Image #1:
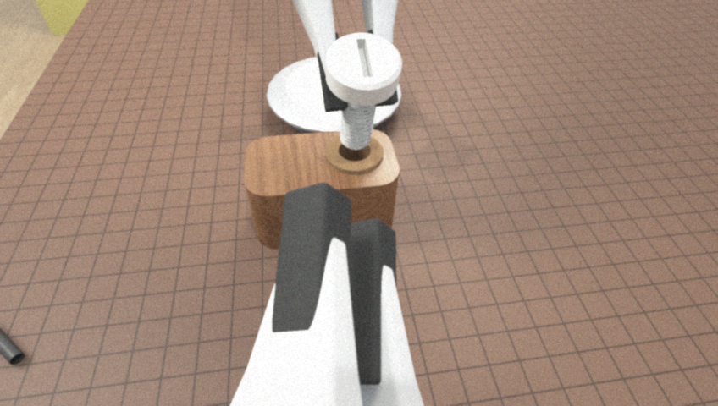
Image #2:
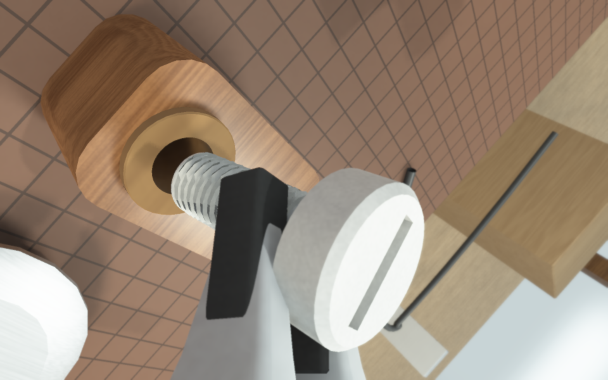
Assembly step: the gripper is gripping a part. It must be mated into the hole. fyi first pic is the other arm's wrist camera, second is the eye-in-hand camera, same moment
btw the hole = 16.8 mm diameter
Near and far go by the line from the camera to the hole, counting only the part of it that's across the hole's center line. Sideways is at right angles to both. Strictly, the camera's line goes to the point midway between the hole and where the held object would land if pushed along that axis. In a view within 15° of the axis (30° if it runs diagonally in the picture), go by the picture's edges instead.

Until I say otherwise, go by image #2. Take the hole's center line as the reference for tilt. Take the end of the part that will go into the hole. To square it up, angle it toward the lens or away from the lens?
Toward the lens
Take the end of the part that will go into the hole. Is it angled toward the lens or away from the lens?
Away from the lens
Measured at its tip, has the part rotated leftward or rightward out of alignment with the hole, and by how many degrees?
Leftward, 15°
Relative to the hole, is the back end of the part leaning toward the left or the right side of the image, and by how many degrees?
Toward the right side, 15 degrees
